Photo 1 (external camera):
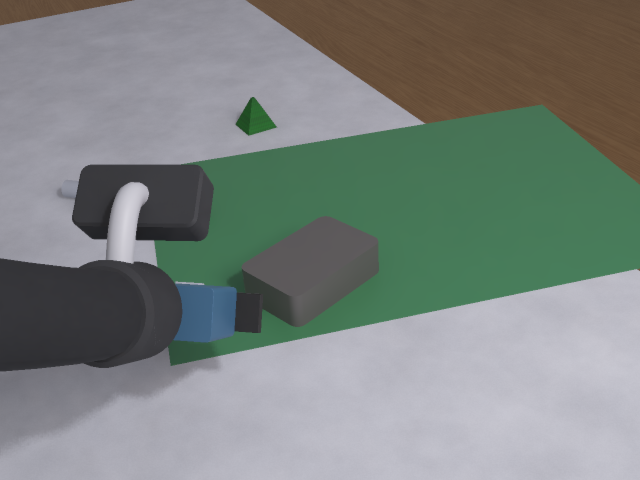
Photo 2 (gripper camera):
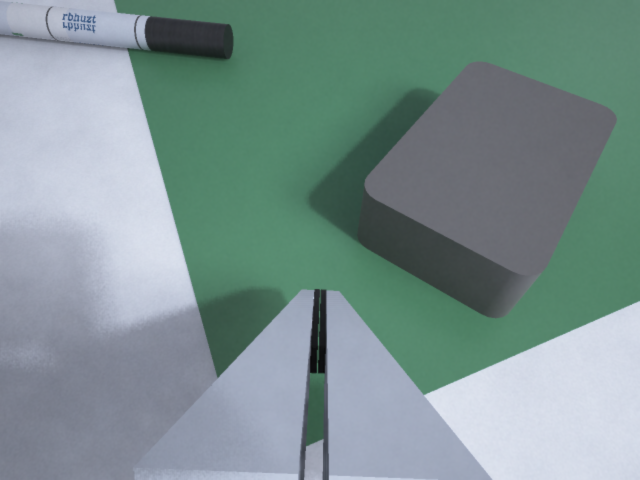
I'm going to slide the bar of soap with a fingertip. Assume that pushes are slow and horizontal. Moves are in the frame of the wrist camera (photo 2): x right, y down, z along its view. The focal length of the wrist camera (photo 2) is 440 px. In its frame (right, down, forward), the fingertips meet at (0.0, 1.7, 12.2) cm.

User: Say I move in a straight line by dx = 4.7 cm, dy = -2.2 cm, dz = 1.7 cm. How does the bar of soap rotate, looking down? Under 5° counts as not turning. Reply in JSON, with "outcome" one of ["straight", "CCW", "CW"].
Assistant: {"outcome": "CCW"}

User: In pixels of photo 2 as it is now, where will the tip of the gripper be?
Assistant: (469, 223)

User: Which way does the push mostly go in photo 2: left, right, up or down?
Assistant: right
